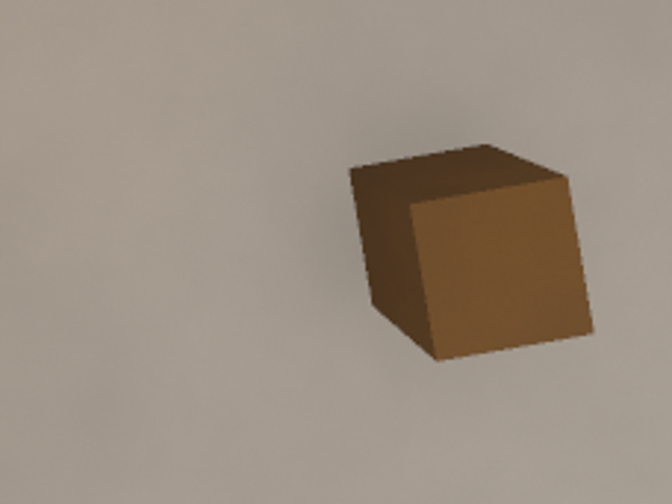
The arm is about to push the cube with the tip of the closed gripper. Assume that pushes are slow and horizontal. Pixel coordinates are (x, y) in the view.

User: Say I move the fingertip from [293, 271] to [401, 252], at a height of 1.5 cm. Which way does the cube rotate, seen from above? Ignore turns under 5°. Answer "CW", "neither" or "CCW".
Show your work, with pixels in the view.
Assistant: In the view, it goes mostly right.
The center of mass is at [463, 245]. Projected to the push's height, it's at [457, 242].
The push's line passes through the center of mass.
Pushing right, through the center of mass, slides it with almost no turn.
Answer: neither
